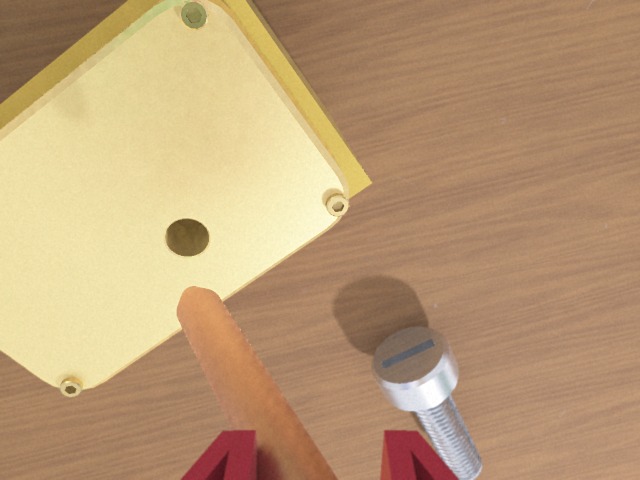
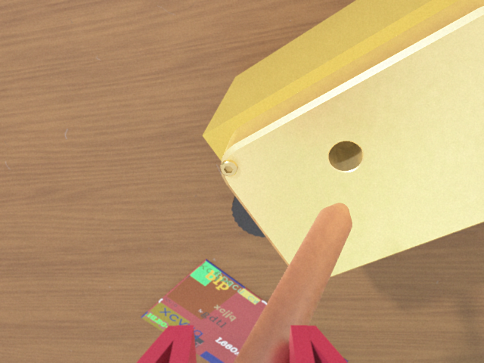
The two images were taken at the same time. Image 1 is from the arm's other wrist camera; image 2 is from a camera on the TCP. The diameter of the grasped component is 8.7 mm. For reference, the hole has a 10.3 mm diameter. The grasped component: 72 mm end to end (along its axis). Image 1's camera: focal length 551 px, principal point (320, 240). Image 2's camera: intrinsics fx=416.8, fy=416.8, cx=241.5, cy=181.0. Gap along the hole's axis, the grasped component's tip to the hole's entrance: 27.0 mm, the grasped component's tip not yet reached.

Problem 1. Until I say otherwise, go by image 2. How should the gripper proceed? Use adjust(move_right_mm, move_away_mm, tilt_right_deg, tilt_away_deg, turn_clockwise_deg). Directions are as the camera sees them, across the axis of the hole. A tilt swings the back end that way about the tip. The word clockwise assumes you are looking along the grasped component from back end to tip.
adjust(2.8, -0.9, 18, 1, 0)
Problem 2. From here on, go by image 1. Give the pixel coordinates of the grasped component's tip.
(191, 295)
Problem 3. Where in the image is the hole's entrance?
(187, 238)
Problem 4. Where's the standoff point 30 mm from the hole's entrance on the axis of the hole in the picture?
(178, 312)
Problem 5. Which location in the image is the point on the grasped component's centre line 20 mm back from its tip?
(223, 351)
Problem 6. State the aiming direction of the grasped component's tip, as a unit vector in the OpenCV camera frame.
[-0.45, -0.39, 0.80]
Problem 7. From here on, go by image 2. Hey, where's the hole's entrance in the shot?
(345, 156)
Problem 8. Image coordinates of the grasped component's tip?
(340, 209)
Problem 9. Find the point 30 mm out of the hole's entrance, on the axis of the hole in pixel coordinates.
(352, 212)
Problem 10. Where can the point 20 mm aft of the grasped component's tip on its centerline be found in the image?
(315, 259)
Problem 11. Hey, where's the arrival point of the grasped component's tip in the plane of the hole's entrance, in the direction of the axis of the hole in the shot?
(336, 160)
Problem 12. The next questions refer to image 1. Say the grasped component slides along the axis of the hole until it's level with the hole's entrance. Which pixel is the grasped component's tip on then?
(197, 232)
